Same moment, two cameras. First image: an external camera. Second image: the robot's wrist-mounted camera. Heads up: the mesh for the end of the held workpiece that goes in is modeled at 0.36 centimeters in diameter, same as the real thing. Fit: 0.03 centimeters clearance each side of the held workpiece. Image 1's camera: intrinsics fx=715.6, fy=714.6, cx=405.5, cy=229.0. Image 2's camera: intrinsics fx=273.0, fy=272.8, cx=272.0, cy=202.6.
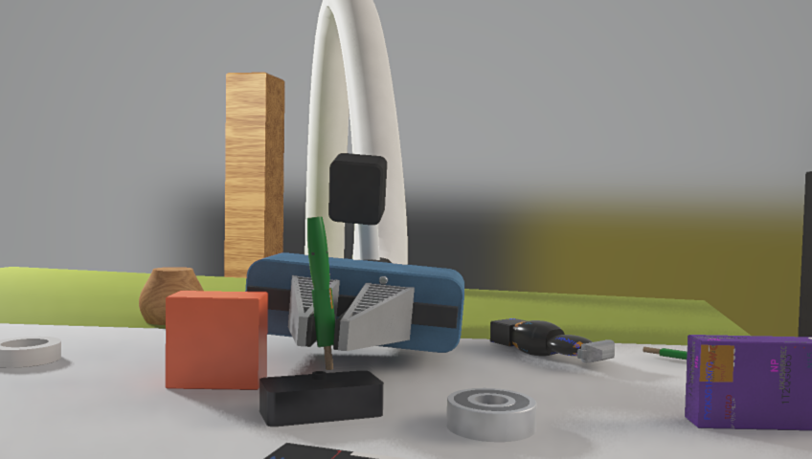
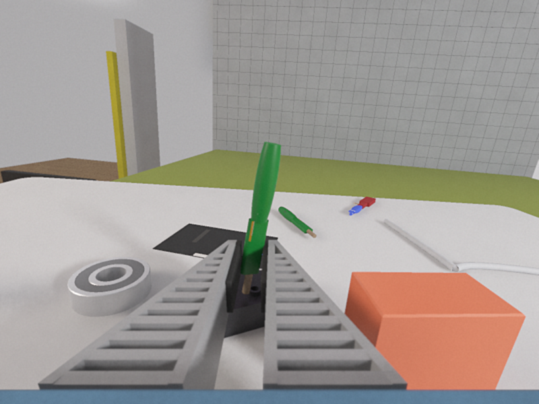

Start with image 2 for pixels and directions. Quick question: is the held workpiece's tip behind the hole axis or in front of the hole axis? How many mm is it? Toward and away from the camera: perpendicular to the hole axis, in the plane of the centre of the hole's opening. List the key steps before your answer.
Image 2: bottom at (245, 292), hole at (254, 288)
Image 1: bottom at (329, 369), hole at (319, 372)
Let g be the gap along the axis, d the offset away from image 2's camera, and s the offset to the right in image 2
s ≈ -4.3 mm
In image 2 it looks -1.9 mm out along the axis: 0.82 g + 0.57 d + 0.01 s = -1.9
In image 1 it looks 1.6 mm out along the axis: 0.97 g - 0.24 d + 0.04 s = 1.6
Solving: g = 0.8 mm, d = -4.3 mm
So: 4.3 mm in front
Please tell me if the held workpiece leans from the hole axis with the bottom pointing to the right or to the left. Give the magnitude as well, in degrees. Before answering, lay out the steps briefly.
Bottom at (245, 292)
50 mm back along its center line: (263, 195)
If it were straight, that would be at (250, 194)
The difference has a component of 13.0 px to the right
At about 2.3 px/mm, that's 13.0 / 2.3 = 5.7 mm
Its upper end leans asin(5.7 / 50) = 7° that way, so its bottom points to the left
So: 7 degrees left
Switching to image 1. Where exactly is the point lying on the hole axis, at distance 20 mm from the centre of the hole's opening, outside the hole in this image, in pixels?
(319, 330)
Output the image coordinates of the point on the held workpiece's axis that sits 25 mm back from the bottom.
(324, 317)
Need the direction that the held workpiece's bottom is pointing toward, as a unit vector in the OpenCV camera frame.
[0.09, 0.99, 0.04]
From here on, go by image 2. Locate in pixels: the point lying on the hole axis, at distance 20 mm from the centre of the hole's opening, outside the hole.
(256, 253)
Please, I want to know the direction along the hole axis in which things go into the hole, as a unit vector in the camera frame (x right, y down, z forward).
[-0.07, 0.95, 0.30]
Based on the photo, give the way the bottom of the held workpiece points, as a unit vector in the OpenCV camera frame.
[-0.18, 0.94, 0.29]
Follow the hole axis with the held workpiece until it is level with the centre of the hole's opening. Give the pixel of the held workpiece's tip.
(245, 293)
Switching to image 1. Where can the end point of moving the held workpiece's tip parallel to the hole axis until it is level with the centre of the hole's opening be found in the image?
(329, 370)
